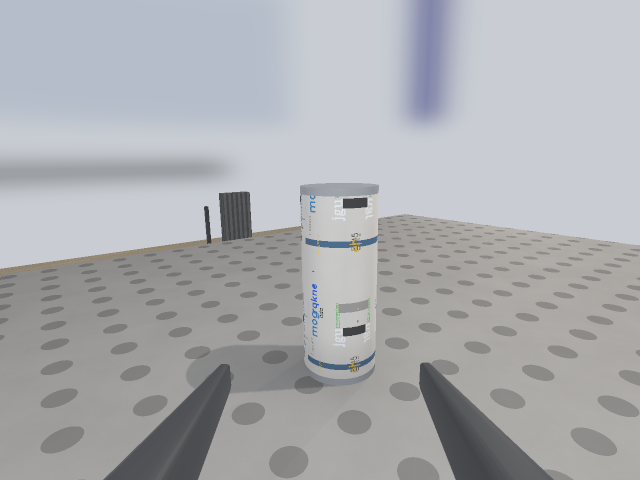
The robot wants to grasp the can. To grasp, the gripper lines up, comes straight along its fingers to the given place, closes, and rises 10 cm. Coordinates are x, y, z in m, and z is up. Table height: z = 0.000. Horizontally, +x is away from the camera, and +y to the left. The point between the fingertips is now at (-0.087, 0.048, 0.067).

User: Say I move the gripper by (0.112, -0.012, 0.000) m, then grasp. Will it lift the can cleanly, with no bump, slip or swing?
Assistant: Yes.
